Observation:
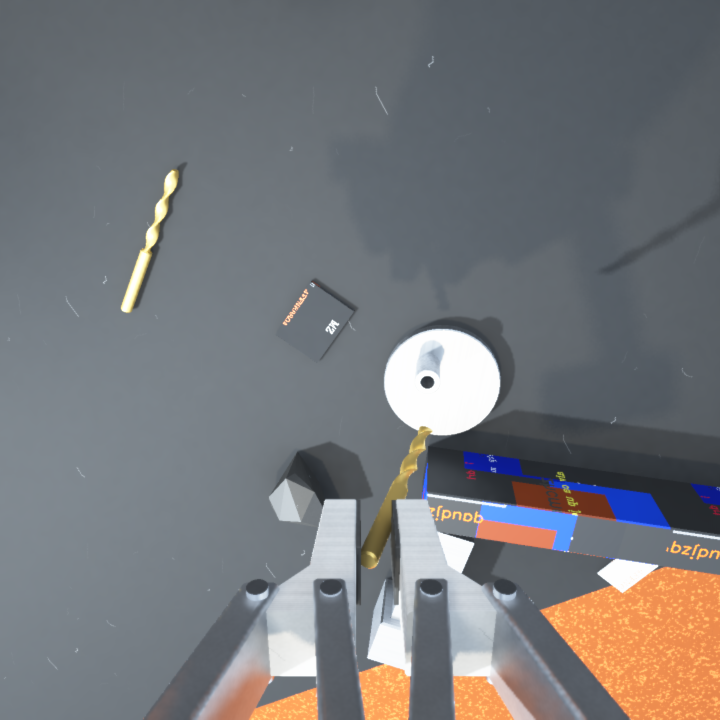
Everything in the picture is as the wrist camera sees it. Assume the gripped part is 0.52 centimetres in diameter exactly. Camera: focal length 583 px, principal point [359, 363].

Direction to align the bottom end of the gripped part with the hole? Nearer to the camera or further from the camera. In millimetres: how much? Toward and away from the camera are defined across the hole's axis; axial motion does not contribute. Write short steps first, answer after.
Leading end at [426, 429], hole at [427, 382]
Gap along the axis ≈ 43.9 mm
Pushed straight in, it lands at [428, 381]
Its miss has a component of 0.9 px nearer to the camera
Scale that way ≈ 2.17 px/mm
Offset = 0.9 / 2.17 = 0.4 mm
Answer: further, 0.4 mm

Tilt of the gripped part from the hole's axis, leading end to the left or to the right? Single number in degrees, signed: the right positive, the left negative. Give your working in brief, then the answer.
Leading end at [426, 429]
50 mm back along its center line: [390, 509]
If it were straight, that would be at [422, 513]
The difference has a component of 33.0 px to the left
At about 3.62 px/mm, that's 33.0 / 3.62 = 9.1 mm
Its back end leans asin(9.1 / 50) = 10° that way, so its leading end points to the right
Answer: +10

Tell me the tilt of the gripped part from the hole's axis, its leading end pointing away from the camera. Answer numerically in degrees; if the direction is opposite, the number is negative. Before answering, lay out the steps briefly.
Leading end at [426, 429]
50 mm back along its center line: [390, 509]
If it were straight, that would be at [422, 513]
The difference has a component of 0.7 px further from the camera
At about 3.04 px/mm, that's 0.7 / 3.04 = 0.2 mm
Its back end leans asin(0.2 / 50) = 0° that way
Answer: 0
